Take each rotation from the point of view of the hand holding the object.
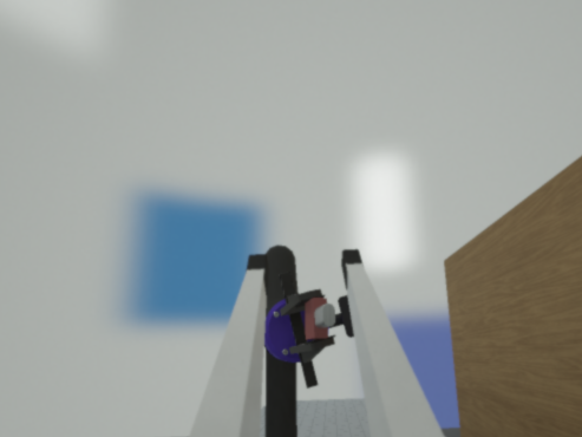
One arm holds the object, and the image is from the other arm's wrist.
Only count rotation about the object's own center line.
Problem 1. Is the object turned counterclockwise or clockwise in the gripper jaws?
Counterclockwise

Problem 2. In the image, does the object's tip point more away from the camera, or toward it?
Toward
